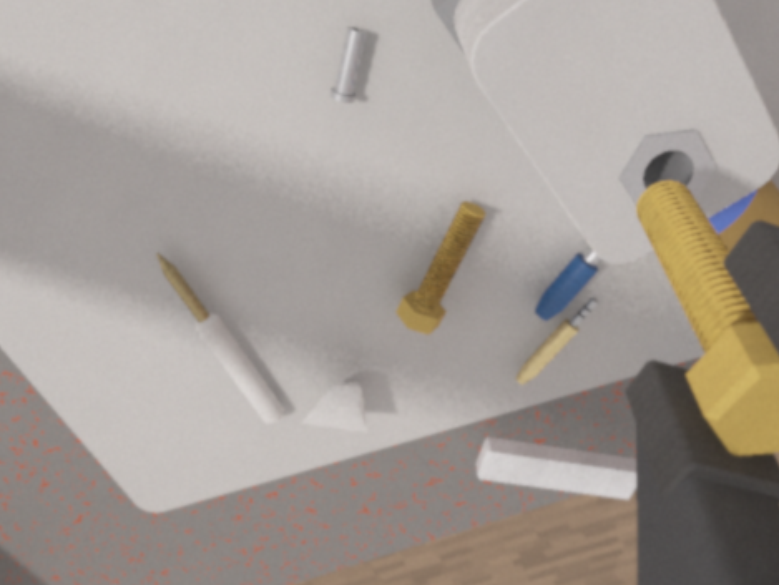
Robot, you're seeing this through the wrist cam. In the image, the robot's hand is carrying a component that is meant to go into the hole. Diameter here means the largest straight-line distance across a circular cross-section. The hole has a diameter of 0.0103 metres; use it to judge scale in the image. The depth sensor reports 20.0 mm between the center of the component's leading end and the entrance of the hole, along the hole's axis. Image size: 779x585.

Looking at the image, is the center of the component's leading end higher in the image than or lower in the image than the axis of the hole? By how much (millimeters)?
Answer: Higher, 3 mm

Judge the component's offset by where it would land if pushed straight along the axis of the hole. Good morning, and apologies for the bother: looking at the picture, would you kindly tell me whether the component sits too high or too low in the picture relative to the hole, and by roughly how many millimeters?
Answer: Too high, by 3 mm

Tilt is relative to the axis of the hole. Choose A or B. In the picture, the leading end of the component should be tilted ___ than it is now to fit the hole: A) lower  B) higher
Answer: A

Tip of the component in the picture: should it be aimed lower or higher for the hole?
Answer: lower

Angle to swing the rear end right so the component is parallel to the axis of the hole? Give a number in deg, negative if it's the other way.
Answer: +2

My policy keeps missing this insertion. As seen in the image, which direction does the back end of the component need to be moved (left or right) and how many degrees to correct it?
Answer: Right, 2 degrees

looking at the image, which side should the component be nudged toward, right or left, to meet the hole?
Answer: right

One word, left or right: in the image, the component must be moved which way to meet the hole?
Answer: right

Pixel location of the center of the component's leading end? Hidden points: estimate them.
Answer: [663, 204]

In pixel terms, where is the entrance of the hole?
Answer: [668, 174]

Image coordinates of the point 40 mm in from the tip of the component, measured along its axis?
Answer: [748, 355]

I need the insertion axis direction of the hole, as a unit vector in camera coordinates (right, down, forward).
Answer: [-0.03, -0.55, 0.83]

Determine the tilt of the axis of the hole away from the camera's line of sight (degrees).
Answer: 31 deg

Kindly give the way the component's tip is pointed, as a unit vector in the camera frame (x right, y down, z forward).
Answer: [0.00, -0.61, 0.79]

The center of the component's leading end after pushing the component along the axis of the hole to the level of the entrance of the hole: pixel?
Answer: [629, 161]

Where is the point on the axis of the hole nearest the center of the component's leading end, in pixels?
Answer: [706, 218]

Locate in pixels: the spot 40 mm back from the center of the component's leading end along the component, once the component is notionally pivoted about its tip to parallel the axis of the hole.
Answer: [765, 336]
